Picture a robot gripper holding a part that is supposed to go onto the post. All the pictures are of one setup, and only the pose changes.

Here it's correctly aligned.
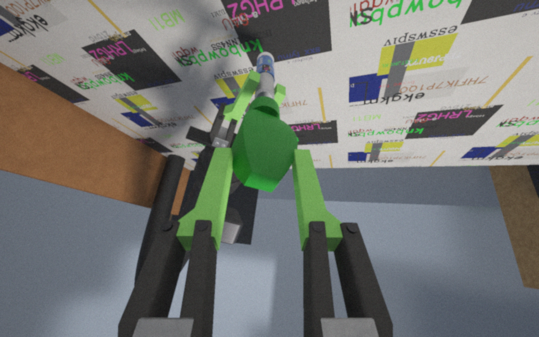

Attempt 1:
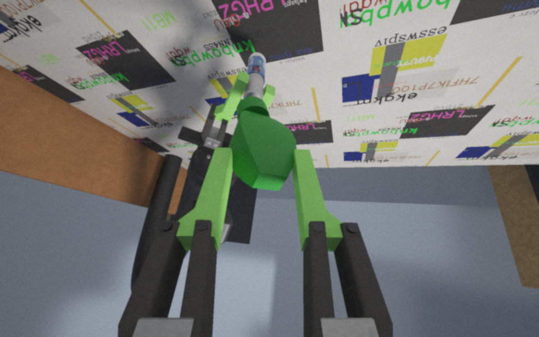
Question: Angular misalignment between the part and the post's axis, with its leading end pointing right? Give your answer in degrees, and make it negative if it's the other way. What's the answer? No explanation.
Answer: -11
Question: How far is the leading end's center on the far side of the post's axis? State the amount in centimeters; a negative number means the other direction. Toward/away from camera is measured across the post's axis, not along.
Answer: -0.17

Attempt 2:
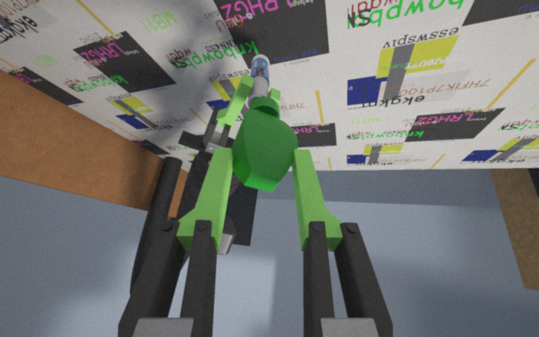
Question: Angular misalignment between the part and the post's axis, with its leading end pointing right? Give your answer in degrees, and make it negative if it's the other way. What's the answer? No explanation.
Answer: 0

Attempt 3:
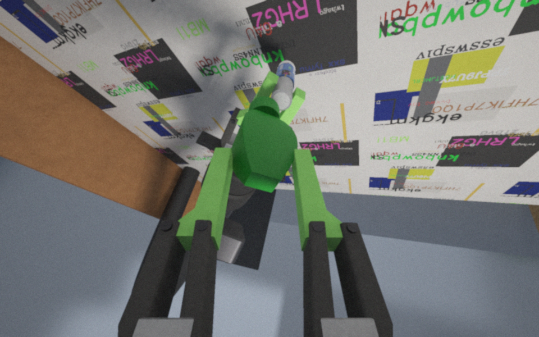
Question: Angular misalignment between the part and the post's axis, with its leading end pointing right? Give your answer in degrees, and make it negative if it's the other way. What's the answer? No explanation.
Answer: -8
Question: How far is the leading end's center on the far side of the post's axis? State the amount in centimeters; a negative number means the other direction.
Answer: 1.02

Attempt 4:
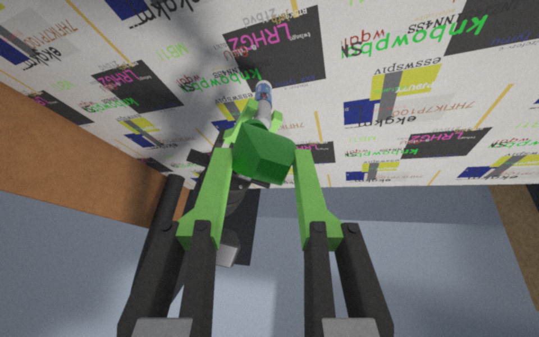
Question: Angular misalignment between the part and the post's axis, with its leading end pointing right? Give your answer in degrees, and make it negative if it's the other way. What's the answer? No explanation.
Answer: -10
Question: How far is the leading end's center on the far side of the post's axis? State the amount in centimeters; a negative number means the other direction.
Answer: -0.02

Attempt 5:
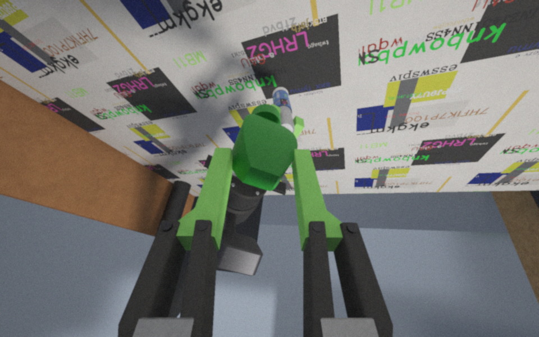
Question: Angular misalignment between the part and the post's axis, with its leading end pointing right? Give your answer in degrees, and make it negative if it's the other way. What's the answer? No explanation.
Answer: 1
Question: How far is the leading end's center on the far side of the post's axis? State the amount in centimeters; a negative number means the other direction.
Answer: -1.92

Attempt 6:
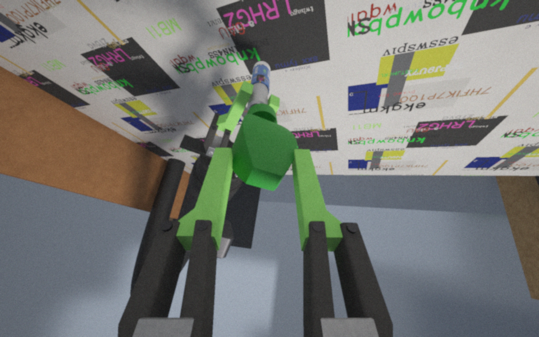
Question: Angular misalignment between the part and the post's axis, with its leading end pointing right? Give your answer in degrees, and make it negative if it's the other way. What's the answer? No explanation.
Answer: -3
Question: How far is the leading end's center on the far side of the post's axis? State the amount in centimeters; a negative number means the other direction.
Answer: 0.08

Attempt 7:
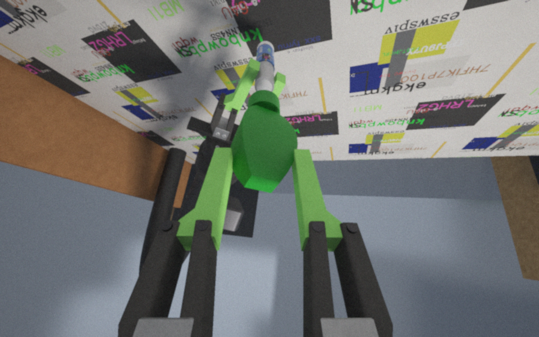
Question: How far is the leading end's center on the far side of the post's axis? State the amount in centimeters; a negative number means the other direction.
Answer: 0.00
